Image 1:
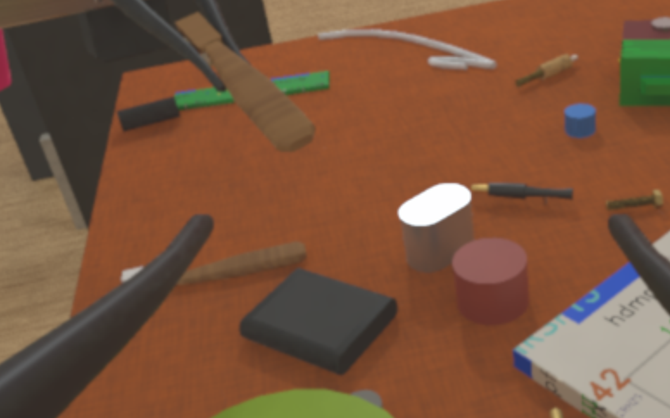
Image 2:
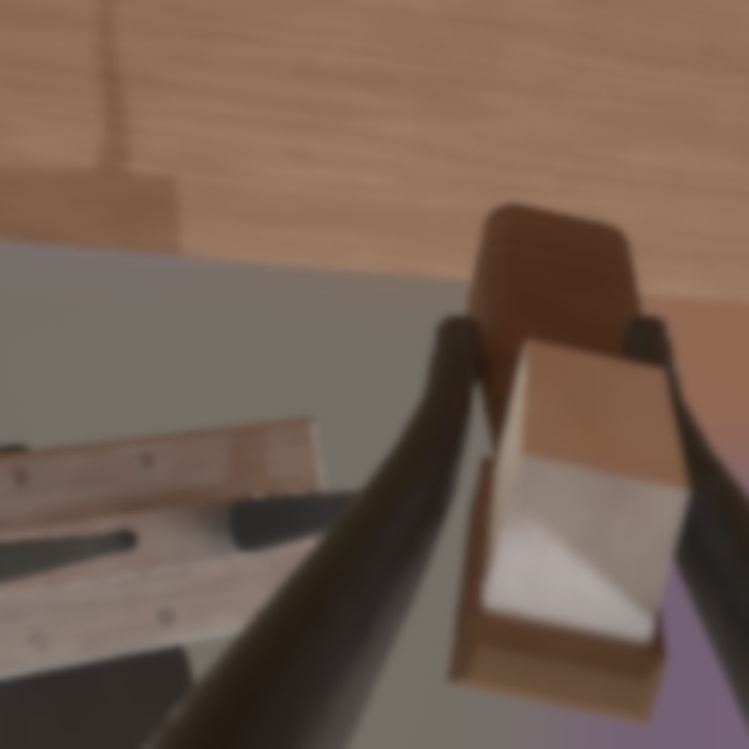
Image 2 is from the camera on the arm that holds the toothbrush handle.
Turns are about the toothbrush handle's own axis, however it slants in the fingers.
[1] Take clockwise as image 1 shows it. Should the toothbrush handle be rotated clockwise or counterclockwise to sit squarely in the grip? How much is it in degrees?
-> 13° clockwise
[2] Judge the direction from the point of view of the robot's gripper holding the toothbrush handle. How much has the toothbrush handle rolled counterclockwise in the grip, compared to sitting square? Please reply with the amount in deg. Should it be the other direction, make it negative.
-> -13
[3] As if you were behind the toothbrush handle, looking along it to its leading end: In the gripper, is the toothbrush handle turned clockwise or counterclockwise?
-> Clockwise
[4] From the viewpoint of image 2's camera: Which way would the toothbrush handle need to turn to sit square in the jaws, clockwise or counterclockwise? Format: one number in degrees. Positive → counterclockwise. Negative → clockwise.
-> 13
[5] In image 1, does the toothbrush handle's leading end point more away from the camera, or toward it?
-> Toward
